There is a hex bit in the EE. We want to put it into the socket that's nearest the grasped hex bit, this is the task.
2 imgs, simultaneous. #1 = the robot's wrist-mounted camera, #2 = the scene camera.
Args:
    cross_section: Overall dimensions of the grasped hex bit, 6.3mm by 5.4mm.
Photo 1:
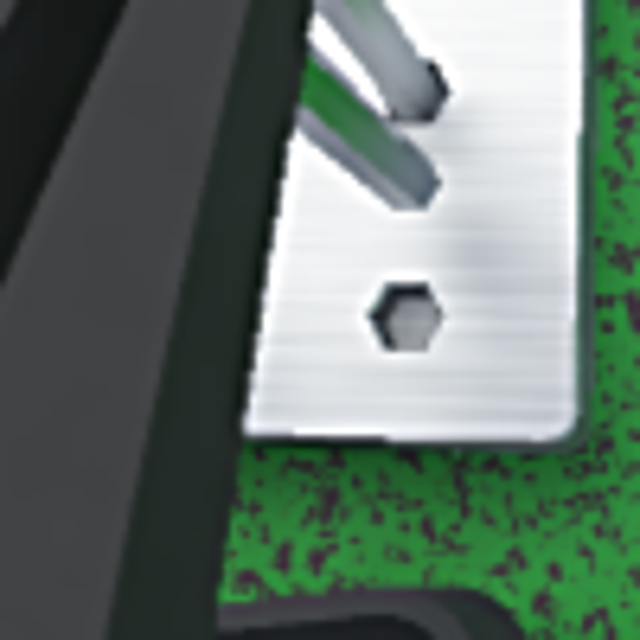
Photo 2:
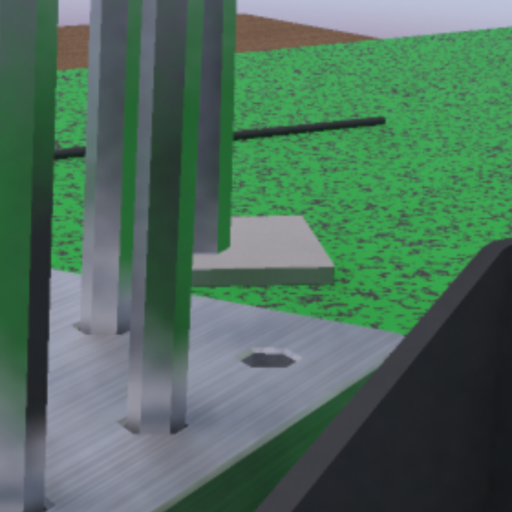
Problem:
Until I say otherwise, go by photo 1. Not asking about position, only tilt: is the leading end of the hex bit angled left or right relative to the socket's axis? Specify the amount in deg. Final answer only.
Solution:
right, 2 degrees
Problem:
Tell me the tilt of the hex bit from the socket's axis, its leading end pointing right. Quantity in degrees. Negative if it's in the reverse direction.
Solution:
2
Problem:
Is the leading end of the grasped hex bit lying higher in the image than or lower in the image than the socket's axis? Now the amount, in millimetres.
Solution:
higher, 11.2 mm
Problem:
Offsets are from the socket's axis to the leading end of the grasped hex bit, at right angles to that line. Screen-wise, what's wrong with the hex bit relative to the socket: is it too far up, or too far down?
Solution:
It's too far up on the screen.
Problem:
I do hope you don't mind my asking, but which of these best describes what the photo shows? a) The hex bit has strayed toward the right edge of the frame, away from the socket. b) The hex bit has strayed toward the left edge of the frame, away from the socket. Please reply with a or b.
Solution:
a
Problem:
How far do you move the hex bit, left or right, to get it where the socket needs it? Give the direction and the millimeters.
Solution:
2.6 mm left
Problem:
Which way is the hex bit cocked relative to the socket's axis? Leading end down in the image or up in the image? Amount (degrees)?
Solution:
0 degrees
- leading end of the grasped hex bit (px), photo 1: (411, 184)
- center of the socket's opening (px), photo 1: (404, 316)
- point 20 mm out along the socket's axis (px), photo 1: (361, 285)
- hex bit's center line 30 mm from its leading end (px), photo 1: (325, 106)
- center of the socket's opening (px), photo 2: (268, 357)
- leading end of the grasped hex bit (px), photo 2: (204, 249)
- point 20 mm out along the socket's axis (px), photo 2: (276, 202)
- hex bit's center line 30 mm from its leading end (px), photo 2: (210, 17)
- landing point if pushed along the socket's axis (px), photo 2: (201, 336)
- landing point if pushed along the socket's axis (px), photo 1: (433, 208)
